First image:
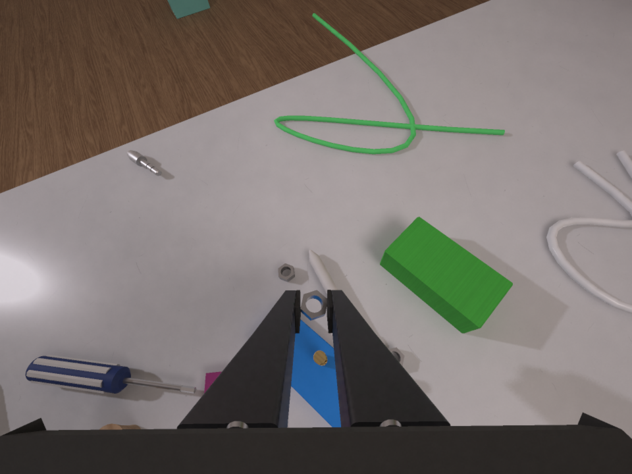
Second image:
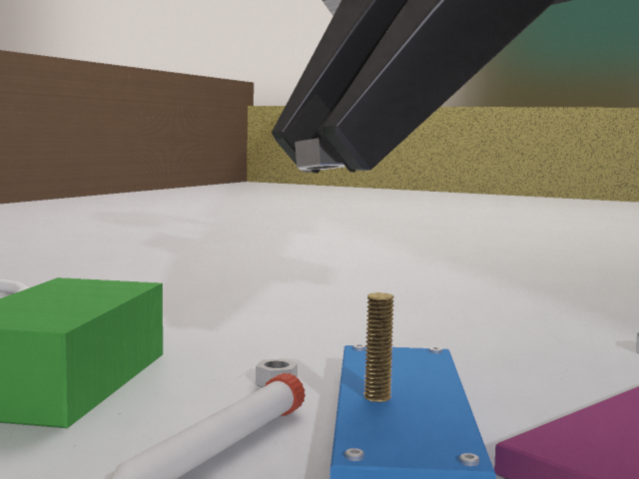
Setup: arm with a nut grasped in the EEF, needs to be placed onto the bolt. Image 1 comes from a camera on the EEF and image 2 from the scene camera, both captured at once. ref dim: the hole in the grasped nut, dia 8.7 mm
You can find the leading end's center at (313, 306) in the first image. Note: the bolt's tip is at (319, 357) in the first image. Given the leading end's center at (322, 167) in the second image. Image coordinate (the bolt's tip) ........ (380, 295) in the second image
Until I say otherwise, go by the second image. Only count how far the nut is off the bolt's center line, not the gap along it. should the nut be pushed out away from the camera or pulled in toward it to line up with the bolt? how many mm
pushed out away from the camera, 15.3 mm
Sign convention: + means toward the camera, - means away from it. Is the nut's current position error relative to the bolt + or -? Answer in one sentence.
The error is +.
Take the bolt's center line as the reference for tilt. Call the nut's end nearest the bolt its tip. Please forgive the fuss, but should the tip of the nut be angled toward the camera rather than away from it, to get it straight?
No
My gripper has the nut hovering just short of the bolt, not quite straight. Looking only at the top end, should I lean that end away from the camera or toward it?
Toward the camera.
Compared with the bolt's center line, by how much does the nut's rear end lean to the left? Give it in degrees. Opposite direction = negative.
+6
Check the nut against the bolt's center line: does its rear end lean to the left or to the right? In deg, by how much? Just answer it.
Left, 6 degrees
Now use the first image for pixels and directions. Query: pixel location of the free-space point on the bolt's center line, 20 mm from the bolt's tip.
(317, 355)
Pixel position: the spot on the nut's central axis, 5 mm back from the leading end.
(314, 304)
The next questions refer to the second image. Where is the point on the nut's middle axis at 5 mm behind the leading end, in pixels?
(321, 148)
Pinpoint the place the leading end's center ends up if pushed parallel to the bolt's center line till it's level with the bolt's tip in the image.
(319, 304)
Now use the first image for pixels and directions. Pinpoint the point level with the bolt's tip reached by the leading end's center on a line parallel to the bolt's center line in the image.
(317, 319)
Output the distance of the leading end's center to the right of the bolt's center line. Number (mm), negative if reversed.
-1.4
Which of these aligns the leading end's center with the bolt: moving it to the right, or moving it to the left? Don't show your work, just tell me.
Right
